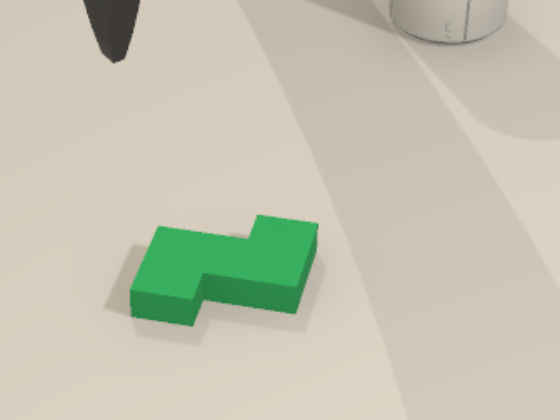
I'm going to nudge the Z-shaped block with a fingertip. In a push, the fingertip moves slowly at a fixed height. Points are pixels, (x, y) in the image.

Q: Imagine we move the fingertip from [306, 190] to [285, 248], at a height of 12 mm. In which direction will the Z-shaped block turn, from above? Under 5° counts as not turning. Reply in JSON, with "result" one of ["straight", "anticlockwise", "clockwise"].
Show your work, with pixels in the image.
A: In the image, it goes mostly down.
The center of mass is at [225, 269]. Projected to the push's height, it's at [225, 263].
The push's line passes right of the center of mass.
Pushing down, right of the center of mass, turns it clockwise.
Answer: {"result": "clockwise"}
